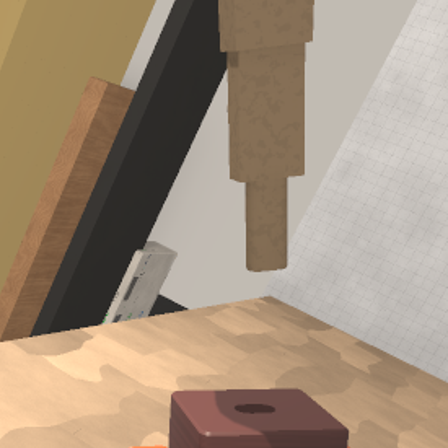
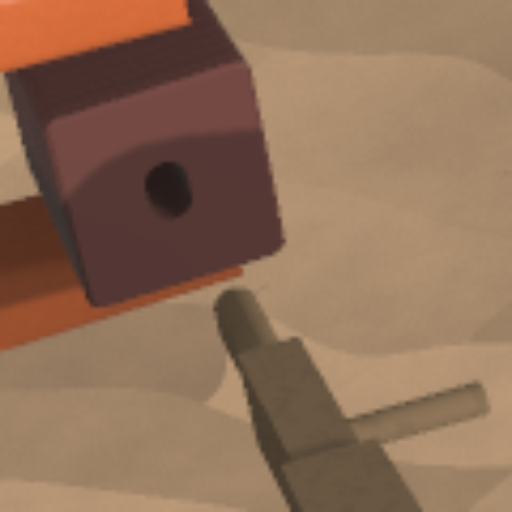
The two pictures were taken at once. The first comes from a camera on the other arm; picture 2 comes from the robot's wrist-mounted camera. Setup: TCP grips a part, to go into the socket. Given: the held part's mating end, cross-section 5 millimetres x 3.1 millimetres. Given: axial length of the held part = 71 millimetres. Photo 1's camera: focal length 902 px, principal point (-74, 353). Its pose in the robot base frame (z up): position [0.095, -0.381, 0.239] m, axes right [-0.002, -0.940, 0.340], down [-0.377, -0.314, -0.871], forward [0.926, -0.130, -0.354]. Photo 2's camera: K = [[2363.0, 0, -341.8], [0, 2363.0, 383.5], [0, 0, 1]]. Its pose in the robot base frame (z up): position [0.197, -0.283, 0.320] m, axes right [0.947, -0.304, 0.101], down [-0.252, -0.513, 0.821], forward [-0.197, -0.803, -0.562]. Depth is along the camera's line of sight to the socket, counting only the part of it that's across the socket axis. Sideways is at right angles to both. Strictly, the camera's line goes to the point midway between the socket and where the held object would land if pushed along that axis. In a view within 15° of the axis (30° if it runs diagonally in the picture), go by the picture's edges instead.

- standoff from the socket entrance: 1.89 cm

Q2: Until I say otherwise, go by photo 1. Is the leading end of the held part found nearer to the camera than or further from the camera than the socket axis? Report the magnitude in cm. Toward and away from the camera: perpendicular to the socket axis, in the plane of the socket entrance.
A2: further, 0.02 cm
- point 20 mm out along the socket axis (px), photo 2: (239, 323)
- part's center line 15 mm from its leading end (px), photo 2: (291, 416)

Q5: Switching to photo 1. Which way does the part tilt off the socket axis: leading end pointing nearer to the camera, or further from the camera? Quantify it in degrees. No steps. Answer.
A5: further, 3.0 deg
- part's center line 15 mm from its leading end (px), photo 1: (266, 147)
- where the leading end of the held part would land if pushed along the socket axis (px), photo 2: (170, 191)
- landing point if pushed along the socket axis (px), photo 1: (255, 408)
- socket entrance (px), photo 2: (168, 191)
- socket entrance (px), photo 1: (254, 408)
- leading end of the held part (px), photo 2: (237, 315)

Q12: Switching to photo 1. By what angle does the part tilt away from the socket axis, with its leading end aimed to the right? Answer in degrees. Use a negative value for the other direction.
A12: +4.7

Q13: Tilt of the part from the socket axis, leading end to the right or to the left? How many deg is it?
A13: right, 4.7 deg
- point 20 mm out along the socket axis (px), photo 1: (267, 259)

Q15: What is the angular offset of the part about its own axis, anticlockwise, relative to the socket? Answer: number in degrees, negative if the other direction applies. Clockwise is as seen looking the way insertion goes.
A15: 0.0
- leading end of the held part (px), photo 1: (266, 268)
